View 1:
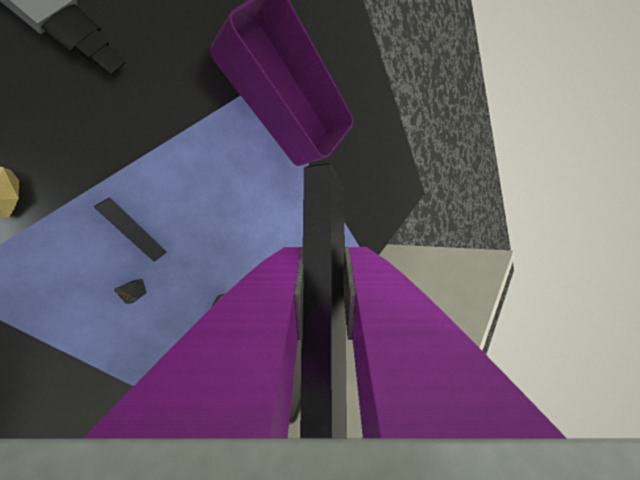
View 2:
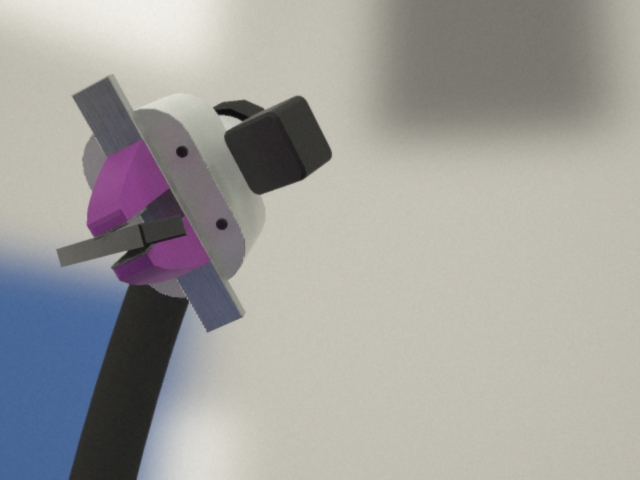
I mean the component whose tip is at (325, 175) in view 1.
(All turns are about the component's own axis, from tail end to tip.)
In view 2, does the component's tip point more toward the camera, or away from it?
Toward
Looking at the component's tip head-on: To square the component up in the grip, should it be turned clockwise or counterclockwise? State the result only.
Counterclockwise
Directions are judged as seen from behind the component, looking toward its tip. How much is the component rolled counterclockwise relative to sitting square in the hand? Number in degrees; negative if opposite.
16
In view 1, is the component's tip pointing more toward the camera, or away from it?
Away
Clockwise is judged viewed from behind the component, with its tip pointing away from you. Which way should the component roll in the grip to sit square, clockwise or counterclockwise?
Clockwise
